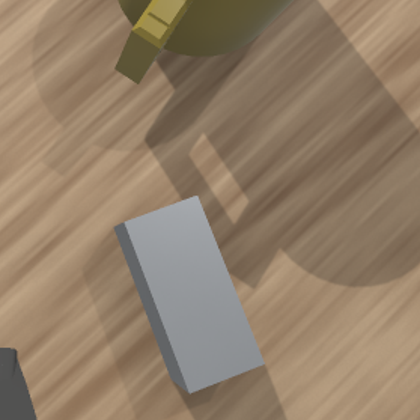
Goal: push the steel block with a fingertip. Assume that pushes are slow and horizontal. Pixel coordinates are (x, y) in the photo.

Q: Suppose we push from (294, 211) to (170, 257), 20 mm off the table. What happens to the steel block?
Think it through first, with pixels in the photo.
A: In the photo, it goes mostly left.
The center of mass is at (183, 290).
The push's line passes above the center of mass.
Pushing left, above the center of mass, turns it counterclockwise.
Answer: It slides, and turns counterclockwise by about 40° (seen from above).
